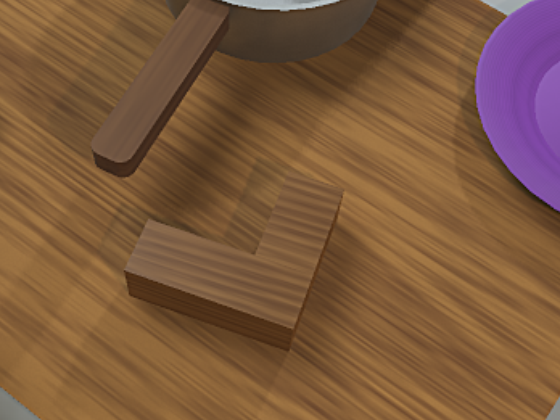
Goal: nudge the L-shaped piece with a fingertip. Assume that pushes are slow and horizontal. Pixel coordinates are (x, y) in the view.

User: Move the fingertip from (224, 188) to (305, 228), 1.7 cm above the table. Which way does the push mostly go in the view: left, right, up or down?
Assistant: right

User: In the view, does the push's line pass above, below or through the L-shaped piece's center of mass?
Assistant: Above it

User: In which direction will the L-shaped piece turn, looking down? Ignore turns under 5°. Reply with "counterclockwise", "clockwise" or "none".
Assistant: clockwise
